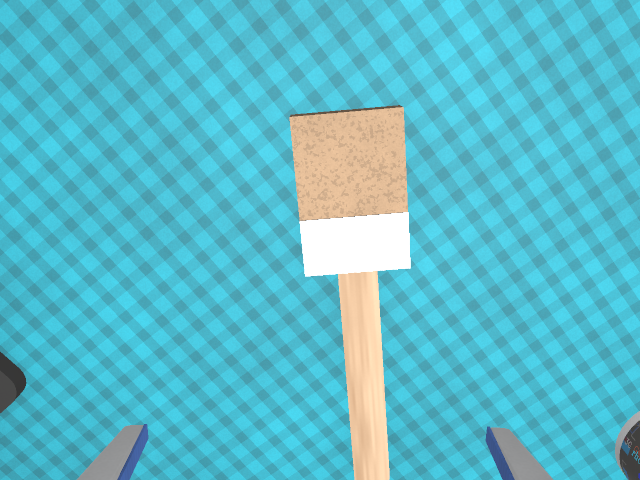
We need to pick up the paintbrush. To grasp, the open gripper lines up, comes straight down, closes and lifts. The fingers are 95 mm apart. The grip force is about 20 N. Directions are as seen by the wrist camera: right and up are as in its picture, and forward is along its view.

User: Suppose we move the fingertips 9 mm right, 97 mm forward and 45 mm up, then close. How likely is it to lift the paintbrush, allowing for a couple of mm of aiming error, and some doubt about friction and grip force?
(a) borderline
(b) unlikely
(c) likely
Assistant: a
